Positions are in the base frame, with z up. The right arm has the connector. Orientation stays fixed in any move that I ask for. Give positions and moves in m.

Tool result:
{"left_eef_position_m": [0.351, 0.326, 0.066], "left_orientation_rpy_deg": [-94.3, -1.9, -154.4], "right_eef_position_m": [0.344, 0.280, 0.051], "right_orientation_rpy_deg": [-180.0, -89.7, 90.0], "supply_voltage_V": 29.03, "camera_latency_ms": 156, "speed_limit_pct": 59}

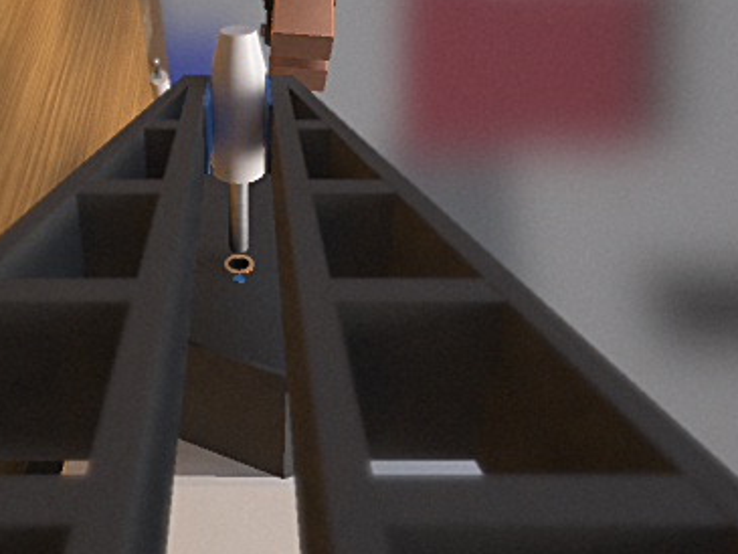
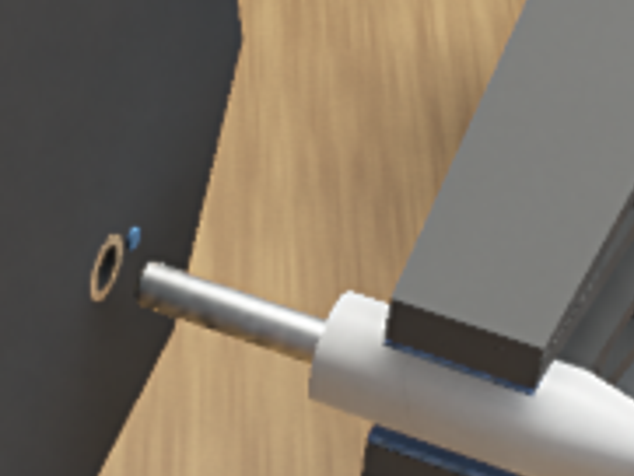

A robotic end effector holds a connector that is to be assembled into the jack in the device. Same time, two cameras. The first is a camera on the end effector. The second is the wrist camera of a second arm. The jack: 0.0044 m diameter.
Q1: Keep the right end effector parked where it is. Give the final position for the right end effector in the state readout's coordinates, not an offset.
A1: [0.344, 0.280, 0.051]
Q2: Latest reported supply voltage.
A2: 29.03 V
